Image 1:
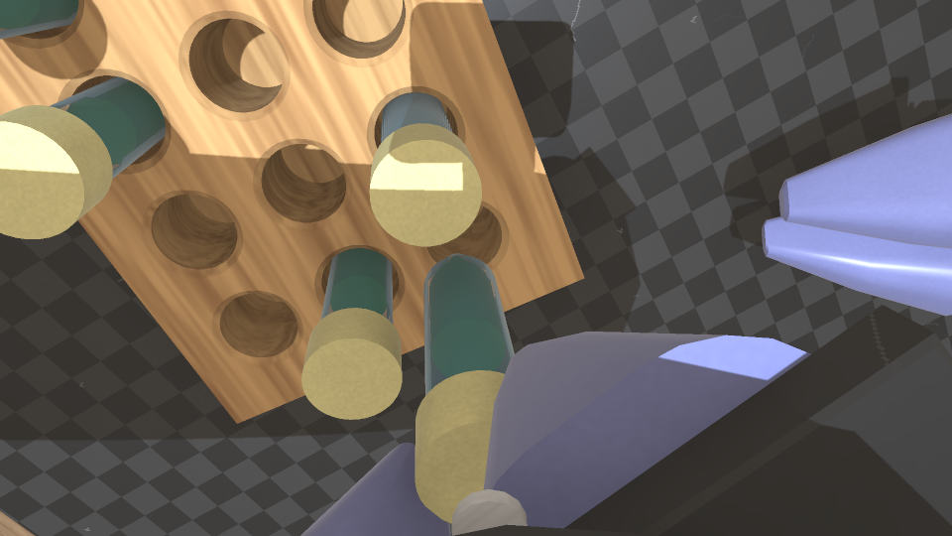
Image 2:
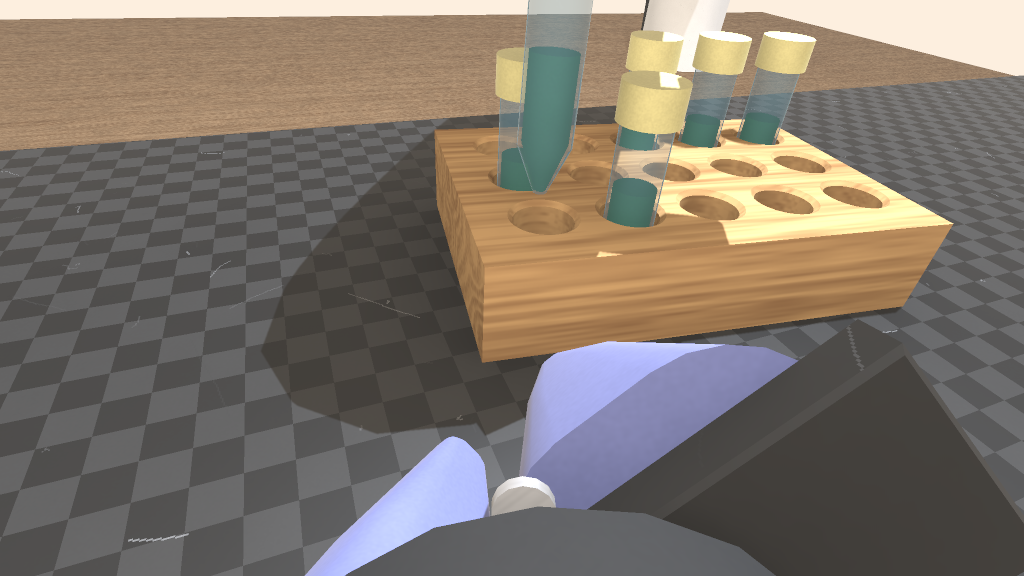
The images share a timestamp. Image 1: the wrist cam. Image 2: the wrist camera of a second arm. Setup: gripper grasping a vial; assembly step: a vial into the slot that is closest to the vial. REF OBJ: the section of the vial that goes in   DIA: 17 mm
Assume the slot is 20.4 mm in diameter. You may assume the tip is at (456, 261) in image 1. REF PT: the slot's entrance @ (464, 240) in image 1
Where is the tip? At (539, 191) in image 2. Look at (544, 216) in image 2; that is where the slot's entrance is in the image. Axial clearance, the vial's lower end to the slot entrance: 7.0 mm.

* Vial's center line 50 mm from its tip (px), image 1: (471, 374)
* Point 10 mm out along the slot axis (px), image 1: (469, 256)
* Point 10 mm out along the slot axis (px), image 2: (546, 187)
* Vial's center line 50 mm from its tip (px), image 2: (558, 18)
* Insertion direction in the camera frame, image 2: [-0.05, 0.81, 0.59]
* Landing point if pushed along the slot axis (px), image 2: (537, 211)
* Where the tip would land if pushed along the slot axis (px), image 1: (454, 249)

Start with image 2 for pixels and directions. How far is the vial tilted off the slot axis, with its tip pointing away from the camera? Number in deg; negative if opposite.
-2.4

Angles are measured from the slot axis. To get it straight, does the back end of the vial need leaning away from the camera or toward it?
Toward the camera

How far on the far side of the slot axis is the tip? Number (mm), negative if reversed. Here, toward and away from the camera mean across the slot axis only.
+3.0

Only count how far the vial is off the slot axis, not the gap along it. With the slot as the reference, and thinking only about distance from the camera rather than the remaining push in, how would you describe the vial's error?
Further from the camera than the target

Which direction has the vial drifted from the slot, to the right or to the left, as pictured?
It has drifted to the left.

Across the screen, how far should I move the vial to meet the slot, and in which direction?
2.2 mm to the right

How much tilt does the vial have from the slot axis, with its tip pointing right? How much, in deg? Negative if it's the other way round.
-1.1

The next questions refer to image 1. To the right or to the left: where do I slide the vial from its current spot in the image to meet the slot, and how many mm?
To the right, 3.3 mm

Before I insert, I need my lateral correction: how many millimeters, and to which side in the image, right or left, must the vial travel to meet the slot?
3.3 mm, right
